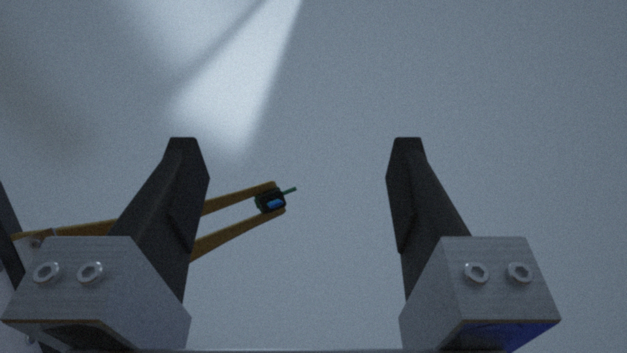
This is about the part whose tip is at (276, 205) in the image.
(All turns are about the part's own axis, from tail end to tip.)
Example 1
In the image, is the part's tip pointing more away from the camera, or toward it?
toward
